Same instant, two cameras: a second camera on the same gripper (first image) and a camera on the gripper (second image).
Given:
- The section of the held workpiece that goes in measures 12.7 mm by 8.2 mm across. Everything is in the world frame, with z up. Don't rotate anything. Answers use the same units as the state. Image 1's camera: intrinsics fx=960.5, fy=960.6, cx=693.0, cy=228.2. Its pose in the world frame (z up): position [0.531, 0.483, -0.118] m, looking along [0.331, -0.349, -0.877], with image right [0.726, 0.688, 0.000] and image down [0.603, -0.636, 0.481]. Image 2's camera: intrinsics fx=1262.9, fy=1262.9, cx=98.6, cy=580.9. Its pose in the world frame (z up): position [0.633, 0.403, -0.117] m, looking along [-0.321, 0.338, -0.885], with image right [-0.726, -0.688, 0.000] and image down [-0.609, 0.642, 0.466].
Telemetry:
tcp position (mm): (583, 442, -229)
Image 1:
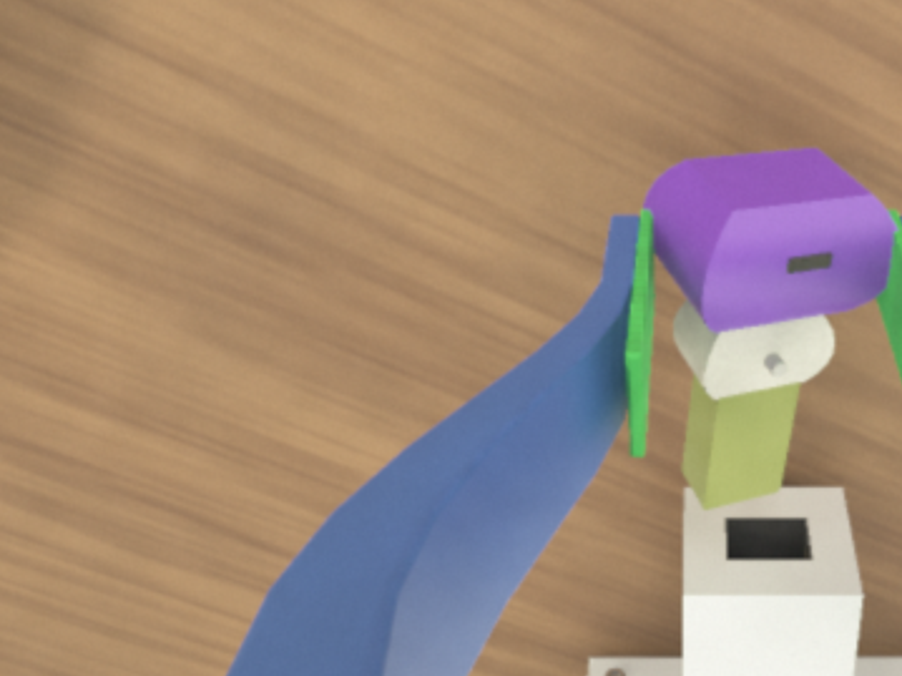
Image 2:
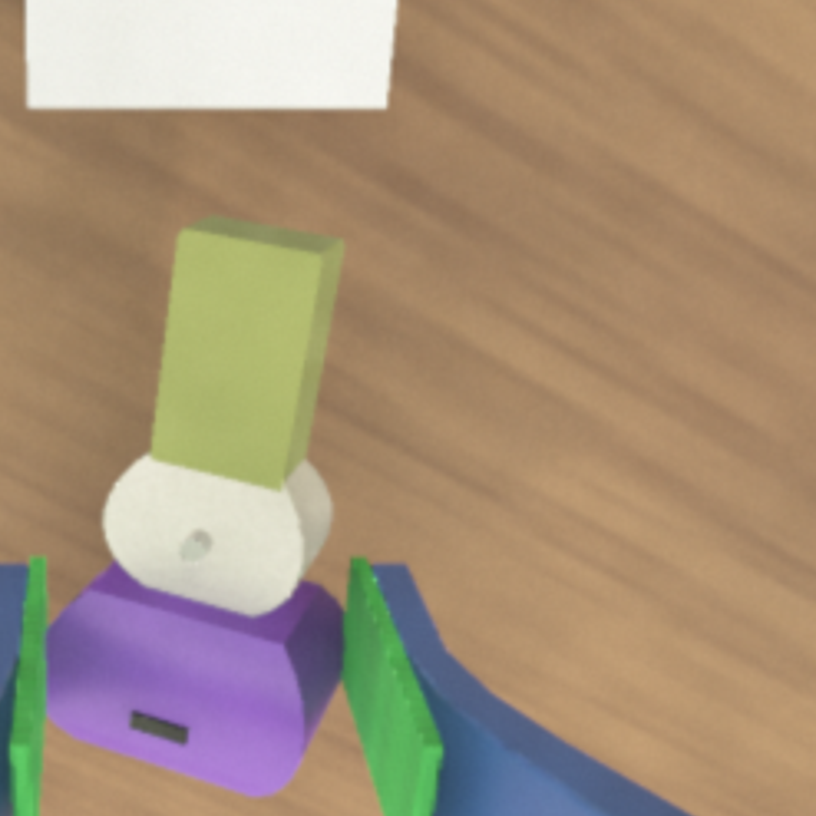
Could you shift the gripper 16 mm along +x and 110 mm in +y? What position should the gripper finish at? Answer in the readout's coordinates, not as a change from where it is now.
(599, 552, -229)
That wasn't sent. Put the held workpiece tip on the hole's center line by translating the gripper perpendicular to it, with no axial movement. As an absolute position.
(587, 446, -229)
